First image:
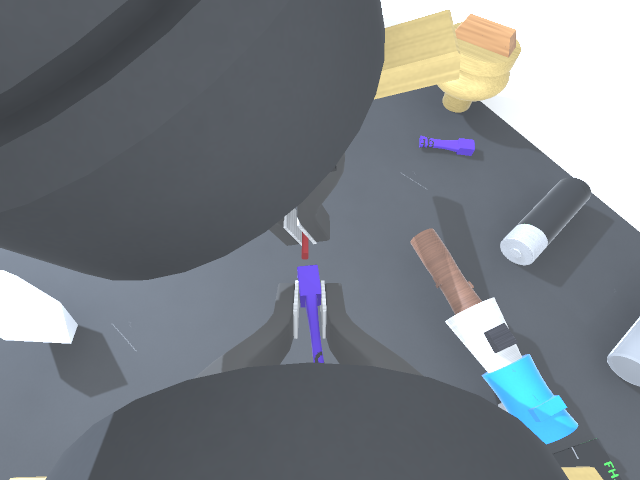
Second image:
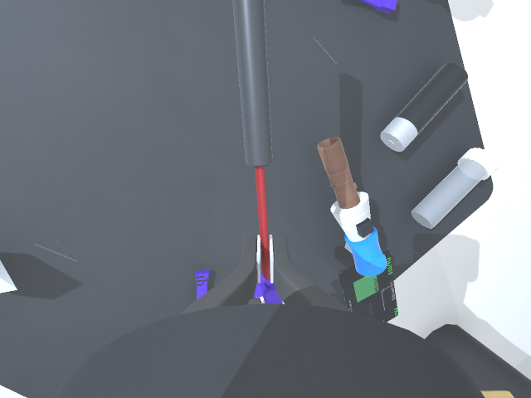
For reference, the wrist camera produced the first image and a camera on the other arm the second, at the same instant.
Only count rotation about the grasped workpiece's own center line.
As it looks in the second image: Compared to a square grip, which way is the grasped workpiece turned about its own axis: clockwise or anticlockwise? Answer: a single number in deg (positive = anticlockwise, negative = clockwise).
0
